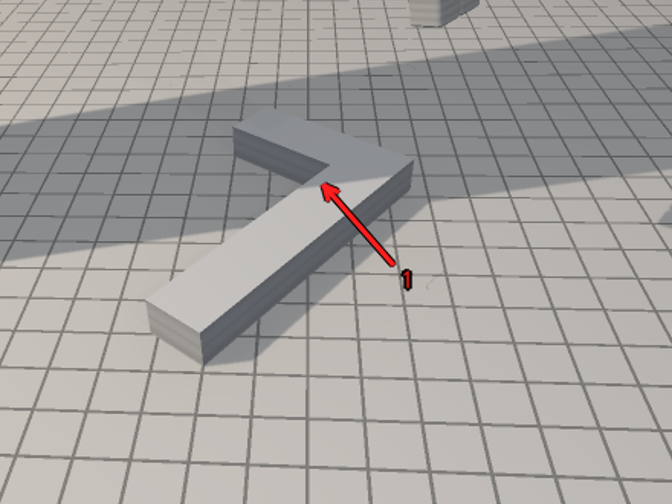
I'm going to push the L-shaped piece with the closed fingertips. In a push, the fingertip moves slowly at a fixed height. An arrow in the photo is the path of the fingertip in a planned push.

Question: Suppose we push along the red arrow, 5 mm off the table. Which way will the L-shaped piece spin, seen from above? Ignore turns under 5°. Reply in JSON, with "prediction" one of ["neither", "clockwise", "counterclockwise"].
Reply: {"prediction": "counterclockwise"}
